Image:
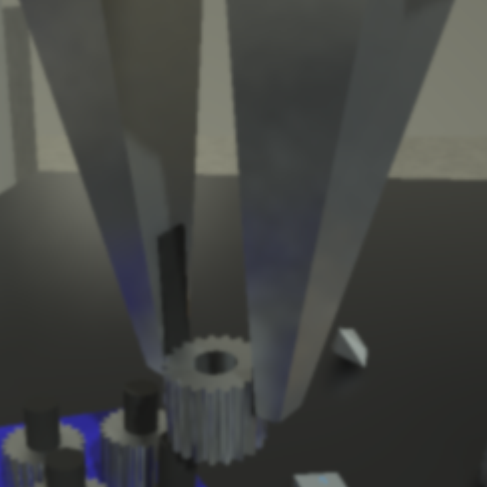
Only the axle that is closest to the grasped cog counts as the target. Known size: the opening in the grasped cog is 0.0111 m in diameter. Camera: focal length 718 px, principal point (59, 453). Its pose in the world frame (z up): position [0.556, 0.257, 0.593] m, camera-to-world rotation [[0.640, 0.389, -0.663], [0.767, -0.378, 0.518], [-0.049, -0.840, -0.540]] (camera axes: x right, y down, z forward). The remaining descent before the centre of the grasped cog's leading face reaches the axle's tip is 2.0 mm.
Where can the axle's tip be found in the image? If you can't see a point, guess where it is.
(178, 439)

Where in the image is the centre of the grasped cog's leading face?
(216, 433)

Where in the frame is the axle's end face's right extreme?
(198, 440)

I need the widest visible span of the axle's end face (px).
40

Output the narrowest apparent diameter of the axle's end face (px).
21

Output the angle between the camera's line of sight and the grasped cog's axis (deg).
51.9

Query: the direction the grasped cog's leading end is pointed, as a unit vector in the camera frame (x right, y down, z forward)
[0.15, 0.77, 0.62]

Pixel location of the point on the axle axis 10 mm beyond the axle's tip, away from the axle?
(180, 406)

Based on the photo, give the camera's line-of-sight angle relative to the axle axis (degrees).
58.3

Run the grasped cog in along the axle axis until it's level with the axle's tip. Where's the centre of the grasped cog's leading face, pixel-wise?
(215, 440)

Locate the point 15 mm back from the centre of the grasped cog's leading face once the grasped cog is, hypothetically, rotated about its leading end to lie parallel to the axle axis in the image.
(220, 383)

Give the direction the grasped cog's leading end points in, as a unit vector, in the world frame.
[-0.02, 0.14, -0.99]

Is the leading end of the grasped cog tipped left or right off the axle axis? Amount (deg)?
4.5° right

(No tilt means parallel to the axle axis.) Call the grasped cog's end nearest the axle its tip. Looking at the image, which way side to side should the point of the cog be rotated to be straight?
Left

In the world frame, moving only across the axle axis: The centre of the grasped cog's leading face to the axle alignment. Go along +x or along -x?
-x

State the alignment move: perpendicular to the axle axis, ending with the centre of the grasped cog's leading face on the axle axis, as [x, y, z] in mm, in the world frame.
[-7.1, -6.7, 0.0]

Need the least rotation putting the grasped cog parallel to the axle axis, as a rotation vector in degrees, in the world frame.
[-8, -1, 0]

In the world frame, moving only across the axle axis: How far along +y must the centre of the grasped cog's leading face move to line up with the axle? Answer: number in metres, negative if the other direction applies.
-0.0067

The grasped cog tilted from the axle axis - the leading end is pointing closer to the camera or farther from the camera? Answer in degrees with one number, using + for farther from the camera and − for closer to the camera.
7.1

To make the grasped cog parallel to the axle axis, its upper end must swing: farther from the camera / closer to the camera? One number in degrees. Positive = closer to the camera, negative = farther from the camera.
-7.1
